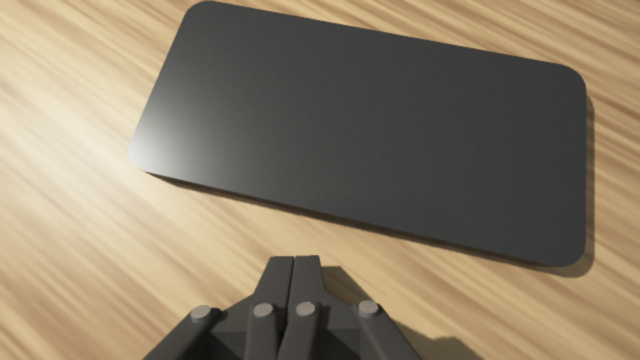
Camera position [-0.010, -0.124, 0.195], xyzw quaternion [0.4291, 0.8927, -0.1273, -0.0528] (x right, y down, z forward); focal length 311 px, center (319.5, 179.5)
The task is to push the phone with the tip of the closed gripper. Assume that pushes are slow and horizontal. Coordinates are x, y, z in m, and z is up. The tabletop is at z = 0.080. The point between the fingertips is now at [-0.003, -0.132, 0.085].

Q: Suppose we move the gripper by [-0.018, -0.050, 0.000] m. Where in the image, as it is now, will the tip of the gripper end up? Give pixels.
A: [226, 146]

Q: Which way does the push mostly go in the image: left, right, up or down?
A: up

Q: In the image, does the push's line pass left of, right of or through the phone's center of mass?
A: Left of it

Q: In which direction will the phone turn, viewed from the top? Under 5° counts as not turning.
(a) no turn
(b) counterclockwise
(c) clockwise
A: c

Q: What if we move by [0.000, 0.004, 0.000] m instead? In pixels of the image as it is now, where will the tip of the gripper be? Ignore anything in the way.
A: [304, 278]

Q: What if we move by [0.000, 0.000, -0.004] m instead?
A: [296, 270]

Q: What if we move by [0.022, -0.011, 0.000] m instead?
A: [227, 304]

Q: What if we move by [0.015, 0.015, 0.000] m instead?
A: [301, 340]

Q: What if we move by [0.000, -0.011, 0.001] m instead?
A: [270, 249]
